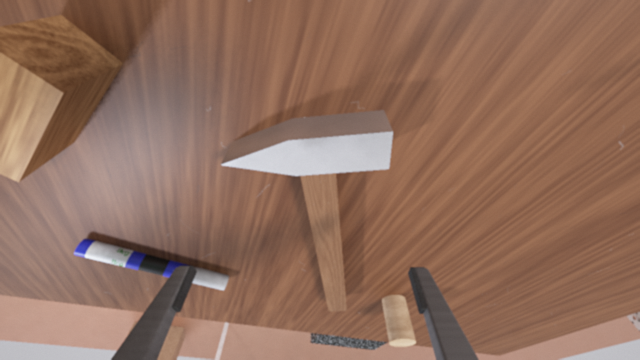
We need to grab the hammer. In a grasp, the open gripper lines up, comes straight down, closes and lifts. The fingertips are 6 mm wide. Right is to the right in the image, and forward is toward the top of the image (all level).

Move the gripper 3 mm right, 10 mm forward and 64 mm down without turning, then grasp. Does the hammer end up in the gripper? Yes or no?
Yes

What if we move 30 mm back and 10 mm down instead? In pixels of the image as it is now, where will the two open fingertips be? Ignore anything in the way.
(218, 277) and (392, 278)

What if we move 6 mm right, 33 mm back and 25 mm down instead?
(237, 257) and (395, 258)
